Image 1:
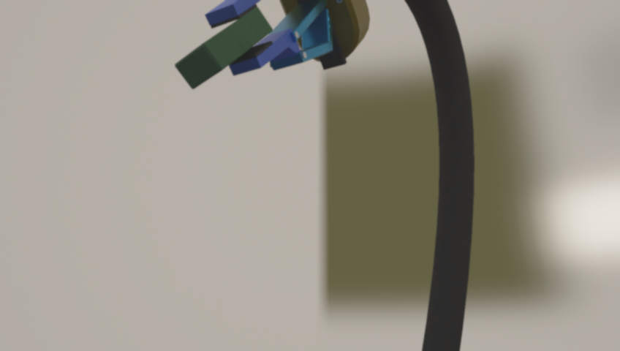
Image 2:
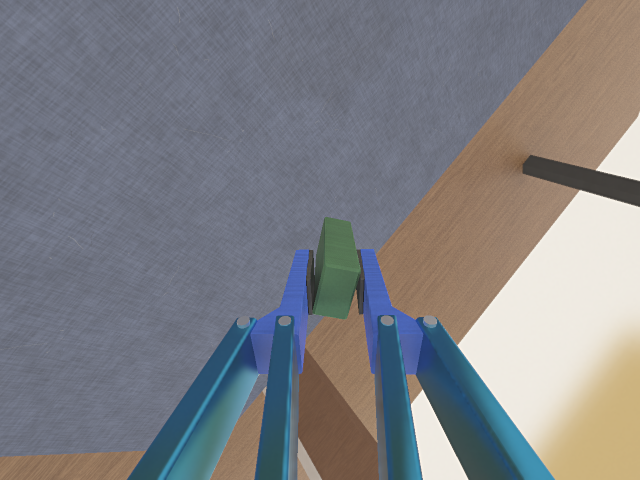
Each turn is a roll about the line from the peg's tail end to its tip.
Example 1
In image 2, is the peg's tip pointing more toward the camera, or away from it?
Away
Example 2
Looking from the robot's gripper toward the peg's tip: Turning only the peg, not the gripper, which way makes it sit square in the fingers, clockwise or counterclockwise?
Counterclockwise
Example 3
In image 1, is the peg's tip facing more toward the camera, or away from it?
Toward
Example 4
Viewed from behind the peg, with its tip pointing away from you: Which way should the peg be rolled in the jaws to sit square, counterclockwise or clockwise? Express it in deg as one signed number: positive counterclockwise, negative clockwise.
13.4
